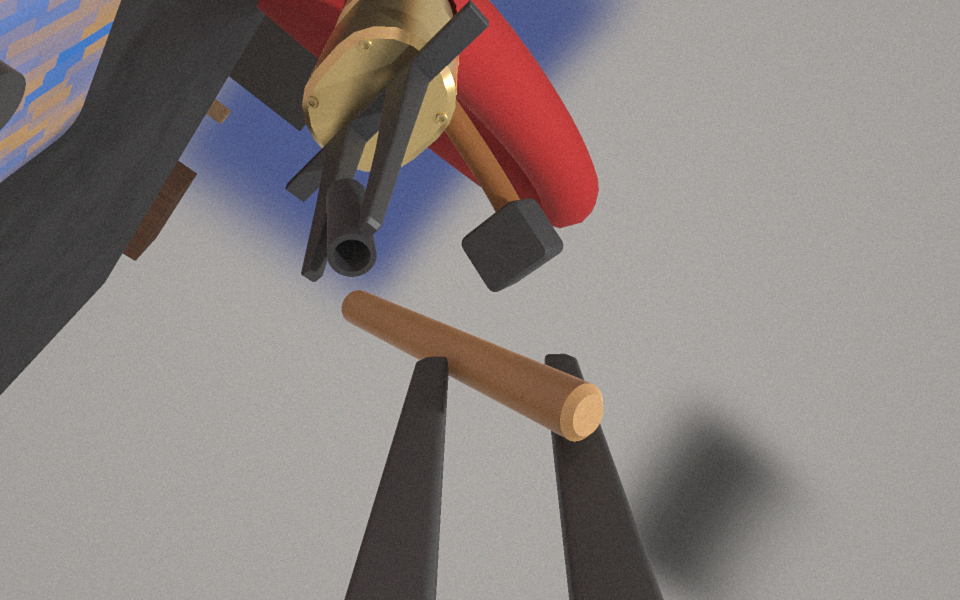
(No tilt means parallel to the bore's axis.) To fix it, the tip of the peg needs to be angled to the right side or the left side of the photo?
It needs to be angled to the right side.
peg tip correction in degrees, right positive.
23.1
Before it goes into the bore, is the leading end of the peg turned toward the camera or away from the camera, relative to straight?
away
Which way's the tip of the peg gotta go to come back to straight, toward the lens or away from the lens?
Toward
